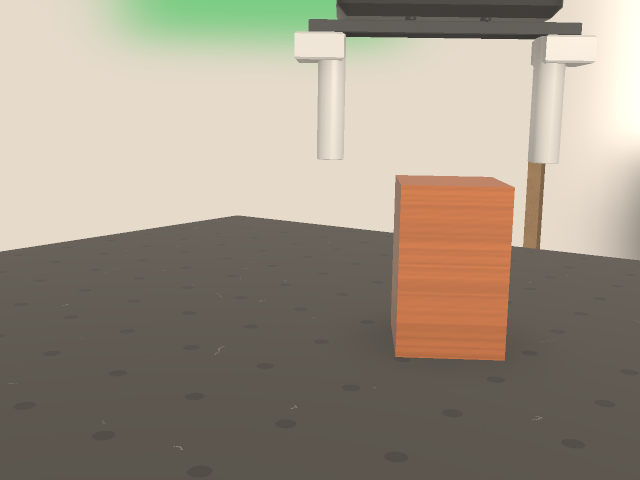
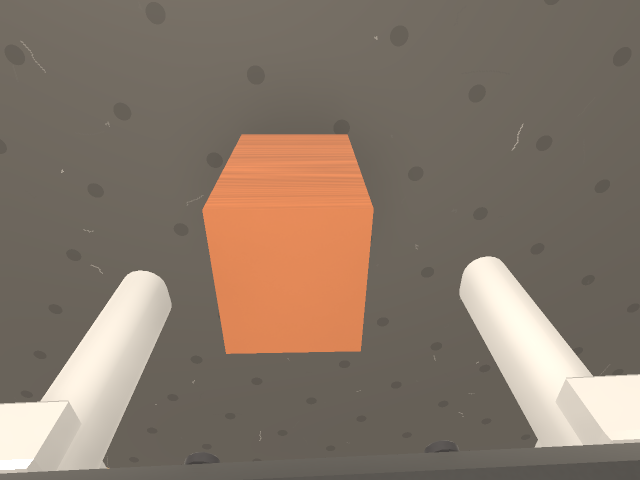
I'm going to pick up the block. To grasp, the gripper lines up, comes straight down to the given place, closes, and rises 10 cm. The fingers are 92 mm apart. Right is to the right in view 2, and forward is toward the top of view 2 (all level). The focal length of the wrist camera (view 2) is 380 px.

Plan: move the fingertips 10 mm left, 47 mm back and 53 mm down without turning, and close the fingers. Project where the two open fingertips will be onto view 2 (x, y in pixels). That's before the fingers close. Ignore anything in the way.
(201, 300) and (385, 293)

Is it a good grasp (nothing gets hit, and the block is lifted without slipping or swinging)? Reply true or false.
false

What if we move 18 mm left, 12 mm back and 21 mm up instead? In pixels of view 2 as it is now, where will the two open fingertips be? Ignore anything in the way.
(91, 376) and (417, 361)

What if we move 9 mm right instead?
(198, 293) and (488, 281)

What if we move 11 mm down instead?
(179, 272) and (449, 261)

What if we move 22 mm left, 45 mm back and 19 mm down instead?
(151, 351) and (371, 341)
